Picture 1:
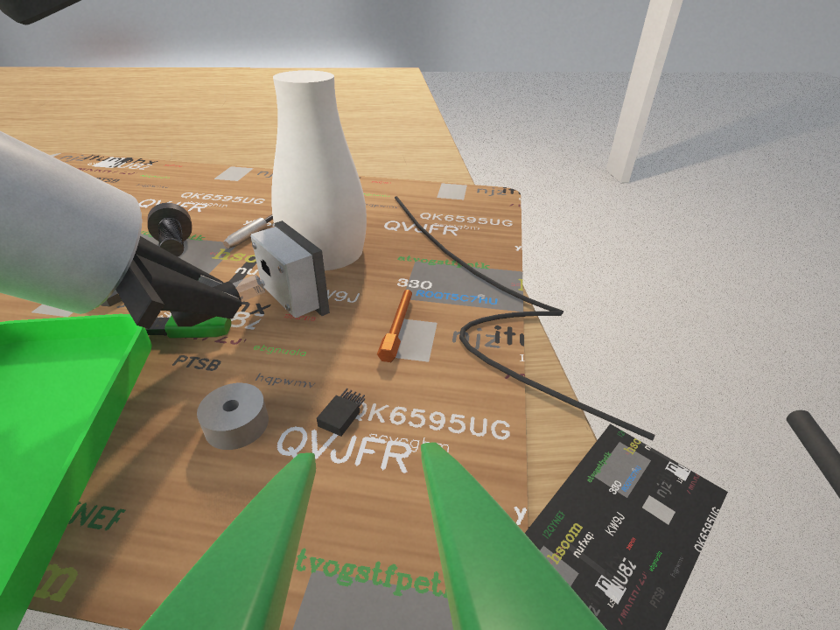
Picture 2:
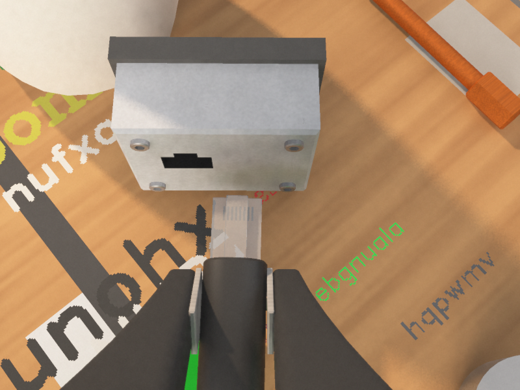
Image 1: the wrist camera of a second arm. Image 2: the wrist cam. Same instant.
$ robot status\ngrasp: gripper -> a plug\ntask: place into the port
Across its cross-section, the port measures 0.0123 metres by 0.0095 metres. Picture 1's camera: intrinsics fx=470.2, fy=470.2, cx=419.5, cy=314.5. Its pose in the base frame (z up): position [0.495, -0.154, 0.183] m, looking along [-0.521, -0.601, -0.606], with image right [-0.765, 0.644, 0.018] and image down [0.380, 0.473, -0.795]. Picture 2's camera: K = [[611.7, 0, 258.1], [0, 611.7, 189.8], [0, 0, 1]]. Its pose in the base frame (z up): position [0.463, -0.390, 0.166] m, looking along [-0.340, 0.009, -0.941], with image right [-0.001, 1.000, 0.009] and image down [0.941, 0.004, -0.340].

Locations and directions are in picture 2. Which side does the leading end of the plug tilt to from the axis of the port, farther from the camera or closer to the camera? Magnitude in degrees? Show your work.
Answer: If it were straight, the plug would be seen about 71° from end-on
It's seen about 74° from end-on
Its rear end leans 74 - 71 = 3° farther from the camera, so its leading end points closer to the camera
So: closer, 3 degrees
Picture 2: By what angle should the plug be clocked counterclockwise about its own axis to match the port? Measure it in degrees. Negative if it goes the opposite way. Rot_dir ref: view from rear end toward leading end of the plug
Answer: -1
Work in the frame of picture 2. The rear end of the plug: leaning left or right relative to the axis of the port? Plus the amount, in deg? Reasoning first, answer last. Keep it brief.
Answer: Leading end at (238, 201)
30 mm back along its center line: (233, 328)
If it were straight, that would be at (236, 327)
The difference has a component of 2.9 px left
At about 4.42 px/mm, that's 2.9 / 4.42 = 0.7 mm
Its rear end leans asin(0.7 / 30) = 1° that way, so its leading end points right
So: left, 1 degree
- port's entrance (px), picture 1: (265, 268)
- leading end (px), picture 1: (260, 283)
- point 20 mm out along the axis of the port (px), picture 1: (234, 279)
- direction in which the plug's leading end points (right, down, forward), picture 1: [0.78, -0.41, 0.47]
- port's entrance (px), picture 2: (187, 162)
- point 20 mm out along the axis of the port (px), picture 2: (184, 241)
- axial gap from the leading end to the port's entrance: 9.6 mm
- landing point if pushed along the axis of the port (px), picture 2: (238, 164)
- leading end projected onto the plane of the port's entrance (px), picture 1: (275, 278)
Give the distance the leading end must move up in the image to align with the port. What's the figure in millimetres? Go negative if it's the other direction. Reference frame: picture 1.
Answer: 7.4
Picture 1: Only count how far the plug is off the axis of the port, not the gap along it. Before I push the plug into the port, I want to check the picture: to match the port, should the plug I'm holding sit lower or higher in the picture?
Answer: higher
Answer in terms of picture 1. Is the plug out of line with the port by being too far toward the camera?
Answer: Yes
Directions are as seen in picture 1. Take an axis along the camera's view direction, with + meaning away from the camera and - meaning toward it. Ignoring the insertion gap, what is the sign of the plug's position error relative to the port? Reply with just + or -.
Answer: -
